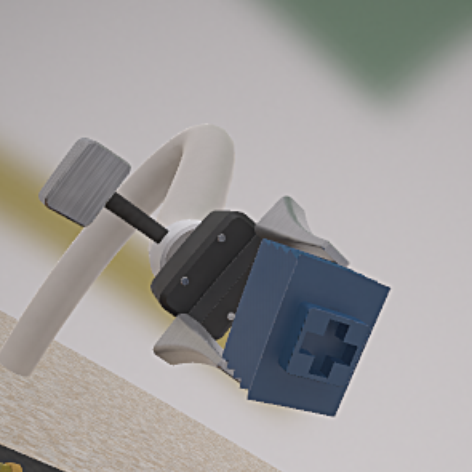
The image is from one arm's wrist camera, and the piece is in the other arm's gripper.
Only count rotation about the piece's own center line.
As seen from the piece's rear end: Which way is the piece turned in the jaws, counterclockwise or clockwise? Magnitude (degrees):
23.5° clockwise

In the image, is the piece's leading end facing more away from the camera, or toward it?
toward
